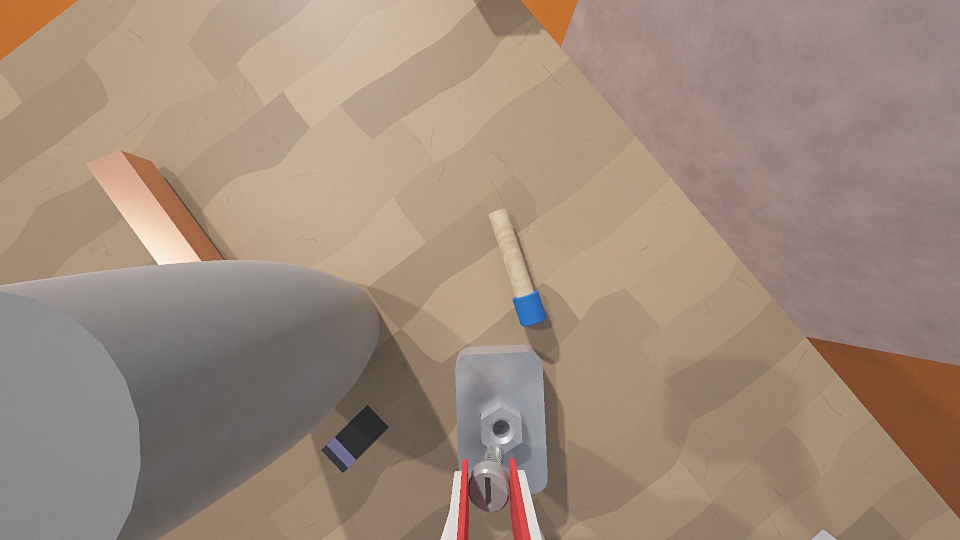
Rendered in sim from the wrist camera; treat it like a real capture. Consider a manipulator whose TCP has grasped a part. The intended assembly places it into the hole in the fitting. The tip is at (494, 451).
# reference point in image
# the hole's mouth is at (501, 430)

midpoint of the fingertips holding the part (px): (489, 486)
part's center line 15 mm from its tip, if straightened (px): (497, 473)
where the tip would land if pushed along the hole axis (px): (493, 436)
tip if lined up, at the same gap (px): (503, 445)
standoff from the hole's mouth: 12 mm
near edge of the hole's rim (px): (500, 422)
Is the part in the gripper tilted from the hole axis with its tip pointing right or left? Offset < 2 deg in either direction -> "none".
right
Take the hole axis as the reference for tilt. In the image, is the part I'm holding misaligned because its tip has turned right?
Yes
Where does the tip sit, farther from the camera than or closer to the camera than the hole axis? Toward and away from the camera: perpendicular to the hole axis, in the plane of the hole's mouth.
farther
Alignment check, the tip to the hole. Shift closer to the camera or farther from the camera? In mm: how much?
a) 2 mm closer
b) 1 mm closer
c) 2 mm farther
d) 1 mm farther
a
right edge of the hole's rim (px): (510, 429)
